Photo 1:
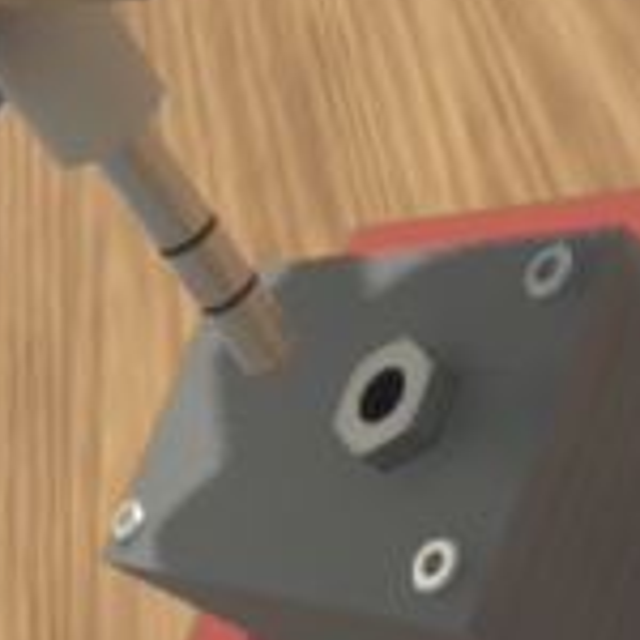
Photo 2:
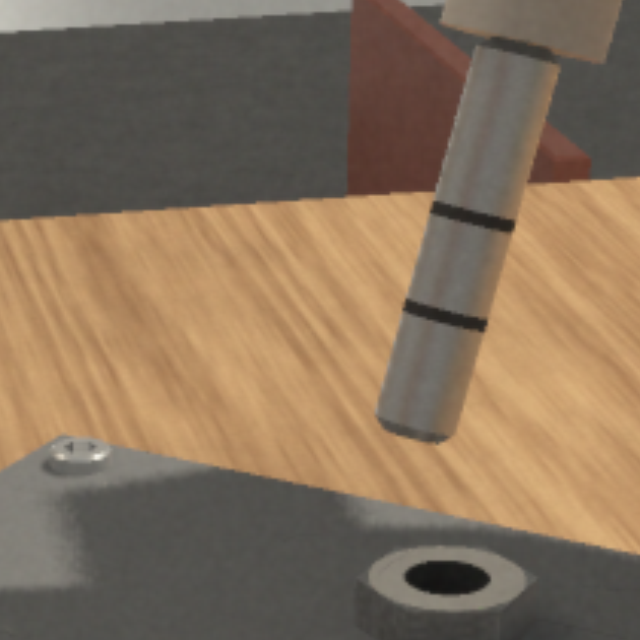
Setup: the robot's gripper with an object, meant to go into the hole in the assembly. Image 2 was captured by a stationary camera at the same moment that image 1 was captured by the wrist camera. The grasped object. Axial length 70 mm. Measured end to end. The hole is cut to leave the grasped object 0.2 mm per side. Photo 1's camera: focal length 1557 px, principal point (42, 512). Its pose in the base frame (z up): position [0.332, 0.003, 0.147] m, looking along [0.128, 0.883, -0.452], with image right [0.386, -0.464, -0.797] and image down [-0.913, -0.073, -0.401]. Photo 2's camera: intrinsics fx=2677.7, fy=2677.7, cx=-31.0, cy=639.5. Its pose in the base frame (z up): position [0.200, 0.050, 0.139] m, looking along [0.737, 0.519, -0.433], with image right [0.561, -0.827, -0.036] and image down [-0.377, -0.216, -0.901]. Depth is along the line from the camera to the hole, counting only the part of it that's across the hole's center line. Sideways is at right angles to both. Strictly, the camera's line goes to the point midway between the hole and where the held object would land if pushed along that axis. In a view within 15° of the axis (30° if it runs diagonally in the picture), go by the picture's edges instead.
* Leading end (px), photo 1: (275, 358)
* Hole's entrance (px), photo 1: (381, 395)
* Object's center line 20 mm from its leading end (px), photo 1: (168, 207)
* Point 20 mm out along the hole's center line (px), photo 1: (237, 305)
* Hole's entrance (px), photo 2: (446, 578)
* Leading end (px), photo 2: (411, 436)
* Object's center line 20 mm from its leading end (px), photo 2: (484, 177)
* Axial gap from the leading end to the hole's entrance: 12 mm
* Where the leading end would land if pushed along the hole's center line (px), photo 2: (405, 578)
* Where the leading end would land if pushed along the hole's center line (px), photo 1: (359, 409)

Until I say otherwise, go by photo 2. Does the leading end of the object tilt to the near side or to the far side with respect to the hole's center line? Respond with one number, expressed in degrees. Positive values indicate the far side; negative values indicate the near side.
-15

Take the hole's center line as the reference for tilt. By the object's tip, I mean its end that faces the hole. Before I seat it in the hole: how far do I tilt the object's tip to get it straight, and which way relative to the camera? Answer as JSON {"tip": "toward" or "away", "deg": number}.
{"tip": "away", "deg": 15}

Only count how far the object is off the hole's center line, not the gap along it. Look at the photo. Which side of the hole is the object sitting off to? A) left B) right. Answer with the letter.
A

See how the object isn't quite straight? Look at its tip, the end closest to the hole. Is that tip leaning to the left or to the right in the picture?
Left

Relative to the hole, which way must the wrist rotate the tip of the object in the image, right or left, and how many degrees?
Right, 13 degrees
